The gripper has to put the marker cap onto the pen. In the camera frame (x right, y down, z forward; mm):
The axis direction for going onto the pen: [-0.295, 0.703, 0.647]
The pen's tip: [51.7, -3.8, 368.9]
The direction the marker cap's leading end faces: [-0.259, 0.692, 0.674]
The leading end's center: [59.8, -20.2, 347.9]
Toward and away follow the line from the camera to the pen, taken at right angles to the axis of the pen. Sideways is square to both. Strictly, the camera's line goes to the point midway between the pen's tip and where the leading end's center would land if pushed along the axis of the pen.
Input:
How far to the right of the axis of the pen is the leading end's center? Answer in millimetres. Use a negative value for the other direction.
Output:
1.7
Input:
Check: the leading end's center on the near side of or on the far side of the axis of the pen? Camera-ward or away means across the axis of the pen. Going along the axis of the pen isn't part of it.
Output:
near side
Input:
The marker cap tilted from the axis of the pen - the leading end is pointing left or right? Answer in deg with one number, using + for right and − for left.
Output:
1.3
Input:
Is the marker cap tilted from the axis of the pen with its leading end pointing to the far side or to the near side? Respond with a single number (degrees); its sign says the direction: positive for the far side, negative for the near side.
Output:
2.3
